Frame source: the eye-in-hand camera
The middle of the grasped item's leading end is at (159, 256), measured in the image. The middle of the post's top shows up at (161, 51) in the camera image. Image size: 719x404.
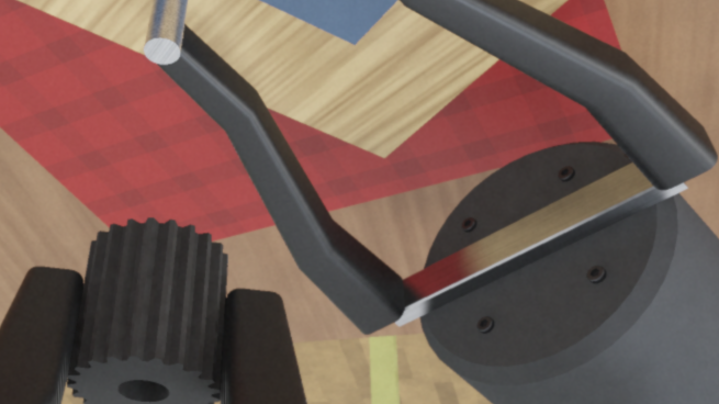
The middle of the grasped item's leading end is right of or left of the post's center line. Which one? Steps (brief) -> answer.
Leading end at (159, 256), post at (161, 51)
Gap along the axis ≈ 51.3 mm
Pushed straight on, it lands at (189, 41)
Its miss has a component of 25.7 px right
Scale that way ≈ 4.91 px/mm
Offset = 25.7 / 4.91 = 5.2 mm
=> Right
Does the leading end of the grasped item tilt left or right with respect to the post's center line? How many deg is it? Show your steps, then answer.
Leading end at (159, 256)
20 mm back along its center line: (146, 370)
If it were straight, that would be at (143, 368)
The difference has a component of 2.9 px right
At about 6.6 px/mm, that's 2.9 / 6.6 = 0.4 mm
Its rear end leans asin(0.4 / 20) = 1° that way, so its leading end points left
=> 1° left
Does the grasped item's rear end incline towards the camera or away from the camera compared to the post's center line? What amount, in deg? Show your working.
If it were straight, the grasped item would be seen about 58° from end-on
It's seen about 59° from end-on
Its rear end leans 59 - 58 = 1° away from the camera, so its leading end points towards the camera
=> 1° away
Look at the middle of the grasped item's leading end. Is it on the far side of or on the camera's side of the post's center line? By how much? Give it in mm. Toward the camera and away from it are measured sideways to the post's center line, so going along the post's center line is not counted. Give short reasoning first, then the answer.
Leading end at (159, 256), post at (161, 51)
Gap along the axis ≈ 51.3 mm
Pushed straight on, it lands at (189, 41)
Its miss has a component of 14.2 px towards the camera
Scale that way ≈ 3.48 px/mm
Offset = 14.2 / 3.48 = 4.1 mm
=> 4.1 mm to the camera's side
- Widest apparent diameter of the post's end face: 37 px
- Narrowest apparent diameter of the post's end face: 26 px
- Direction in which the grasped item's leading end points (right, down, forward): [0.07, -0.76, 0.65]
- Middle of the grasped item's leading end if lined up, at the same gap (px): (126, 265)
